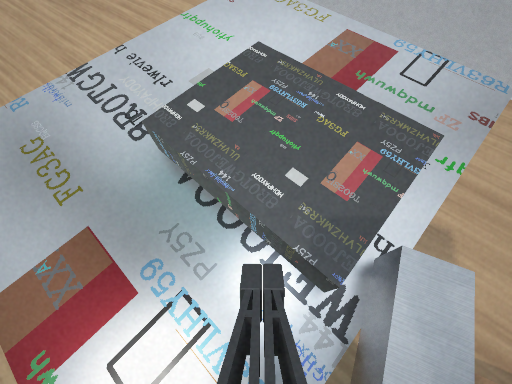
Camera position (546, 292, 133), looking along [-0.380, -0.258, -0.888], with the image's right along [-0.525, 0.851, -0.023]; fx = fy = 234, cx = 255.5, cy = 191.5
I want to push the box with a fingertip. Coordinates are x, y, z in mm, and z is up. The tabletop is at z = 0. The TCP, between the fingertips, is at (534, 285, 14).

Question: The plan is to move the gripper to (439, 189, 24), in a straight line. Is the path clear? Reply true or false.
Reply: false

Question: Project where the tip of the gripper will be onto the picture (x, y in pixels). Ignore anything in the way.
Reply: (215, 79)

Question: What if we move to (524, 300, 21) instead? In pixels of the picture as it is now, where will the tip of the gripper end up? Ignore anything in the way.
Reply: (301, 274)

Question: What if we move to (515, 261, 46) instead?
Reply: (236, 195)
